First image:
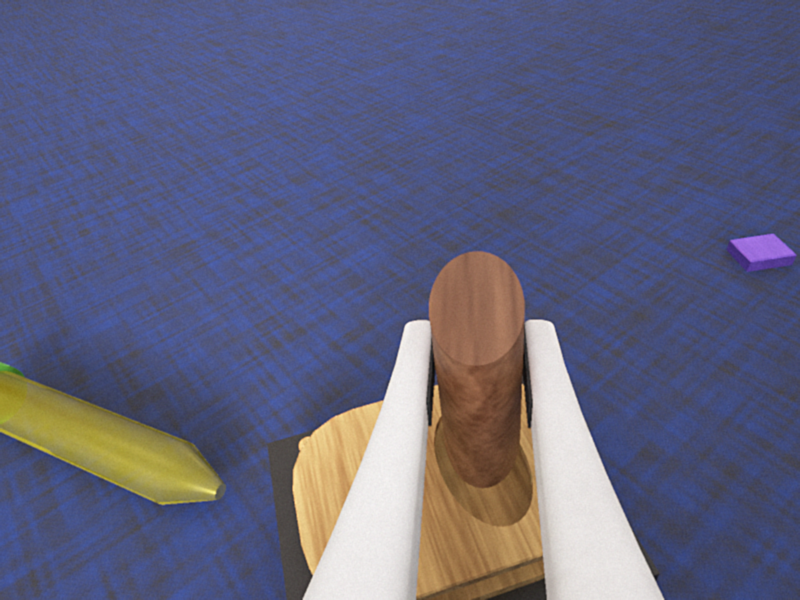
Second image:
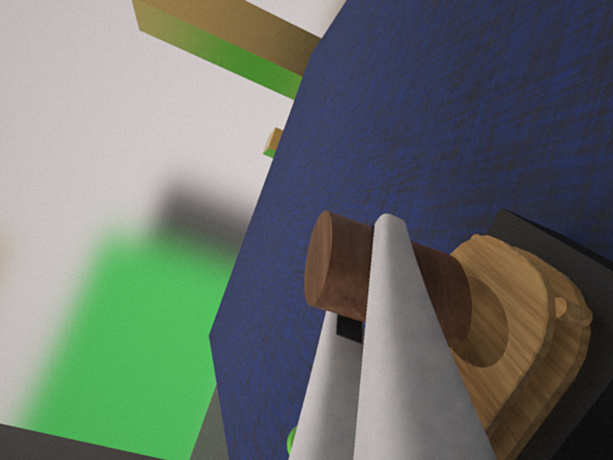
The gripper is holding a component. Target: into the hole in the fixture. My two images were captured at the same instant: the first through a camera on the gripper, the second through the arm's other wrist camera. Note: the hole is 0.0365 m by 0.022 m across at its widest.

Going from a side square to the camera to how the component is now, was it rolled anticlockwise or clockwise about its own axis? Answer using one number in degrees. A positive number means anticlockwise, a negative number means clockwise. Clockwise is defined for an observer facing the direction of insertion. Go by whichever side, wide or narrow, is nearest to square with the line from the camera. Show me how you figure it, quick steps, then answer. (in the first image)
Across its leading end, its midline runs from [444, 426] to [520, 427]
Square to the camera, that would run from [444, 427] to [519, 426]
So it's rolled about 1° clockwise
=> -1
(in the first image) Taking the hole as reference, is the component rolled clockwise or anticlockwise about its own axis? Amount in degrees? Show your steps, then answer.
Across its leading end, its midline runs from [444, 426] to [520, 427]
Matched to the hole, that would run from [446, 438] to [516, 415]
So it's rolled about 21° clockwise
=> Clockwise, 21°
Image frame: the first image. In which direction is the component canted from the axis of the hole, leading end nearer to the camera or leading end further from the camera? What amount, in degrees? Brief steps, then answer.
If it were straight, the component would be seen about 36° from end-on
It's seen about 35° from end-on
Its rear end leans 36 - 35 = 1° nearer to the camera, so its leading end points further from the camera
=> Further, 1°
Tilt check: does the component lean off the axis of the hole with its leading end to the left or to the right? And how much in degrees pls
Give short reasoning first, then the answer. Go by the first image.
Leading end at [481, 427]
30 mm back along its center line: [478, 345]
If it were straight, that would be at [482, 344]
The difference has a component of 4.1 px to the left
At about 4.69 px/mm, that's 4.1 / 4.69 = 0.9 mm
Its rear end leans asin(0.9 / 30) = 2° that way, so its leading end points to the right
=> Right, 2°
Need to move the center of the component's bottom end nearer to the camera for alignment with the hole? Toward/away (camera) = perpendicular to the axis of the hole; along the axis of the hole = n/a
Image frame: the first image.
Yes
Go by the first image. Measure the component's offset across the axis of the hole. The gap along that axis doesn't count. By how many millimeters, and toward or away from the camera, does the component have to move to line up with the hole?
5.0 mm toward the camera.
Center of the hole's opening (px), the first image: [481, 459]
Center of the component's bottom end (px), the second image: [447, 298]
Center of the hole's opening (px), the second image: [469, 318]
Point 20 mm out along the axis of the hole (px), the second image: [411, 297]
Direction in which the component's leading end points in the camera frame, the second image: [0.92, 0.32, 0.23]
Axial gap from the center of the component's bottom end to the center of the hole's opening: 6.6 mm
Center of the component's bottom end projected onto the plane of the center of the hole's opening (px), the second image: [465, 304]
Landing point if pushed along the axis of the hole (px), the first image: [481, 442]
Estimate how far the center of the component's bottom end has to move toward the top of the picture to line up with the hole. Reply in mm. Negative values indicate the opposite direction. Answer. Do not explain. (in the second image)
-3.4
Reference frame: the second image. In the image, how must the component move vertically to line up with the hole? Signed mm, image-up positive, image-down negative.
-3.4 mm
